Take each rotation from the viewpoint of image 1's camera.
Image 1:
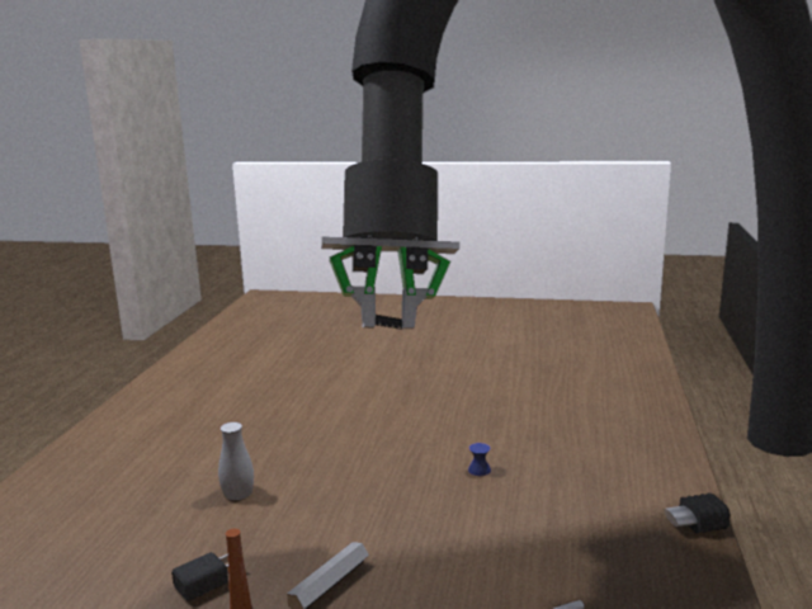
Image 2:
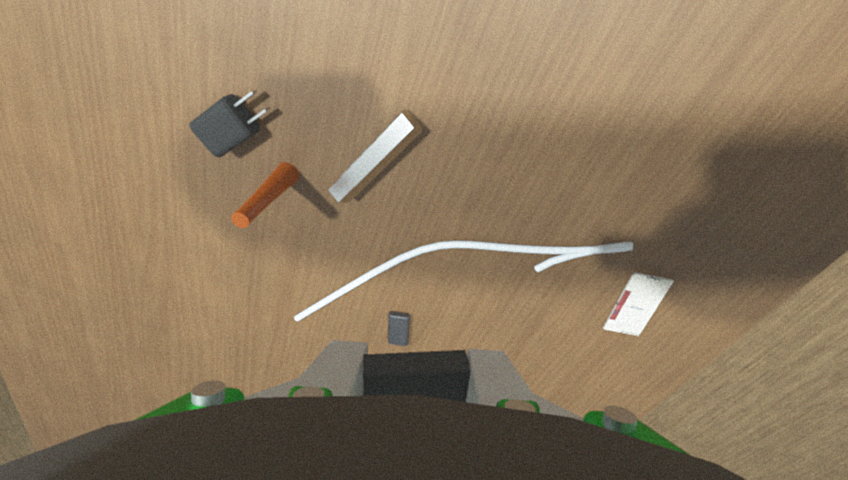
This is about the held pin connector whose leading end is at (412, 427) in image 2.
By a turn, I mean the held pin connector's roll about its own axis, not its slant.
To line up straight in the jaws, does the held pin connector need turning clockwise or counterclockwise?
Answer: Counterclockwise
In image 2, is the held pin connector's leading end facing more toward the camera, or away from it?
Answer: Away
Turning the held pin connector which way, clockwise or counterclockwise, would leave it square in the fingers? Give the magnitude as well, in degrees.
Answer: 8 deg counterclockwise
